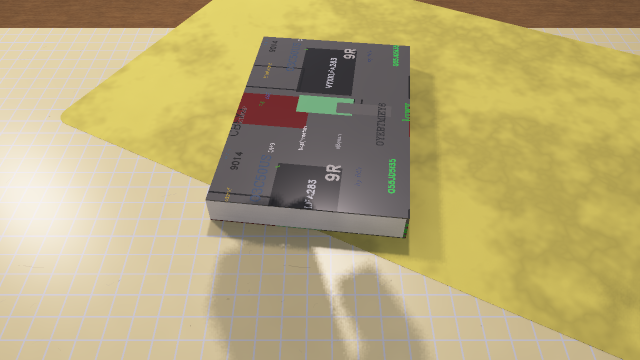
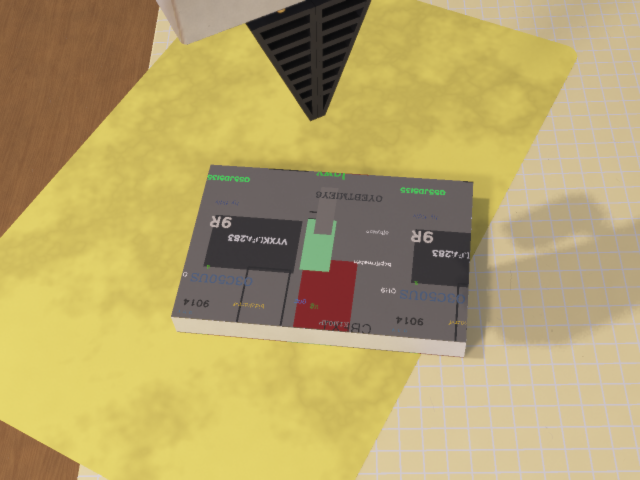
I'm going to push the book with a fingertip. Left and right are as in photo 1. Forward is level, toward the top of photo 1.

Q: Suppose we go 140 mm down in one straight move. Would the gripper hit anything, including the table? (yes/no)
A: no
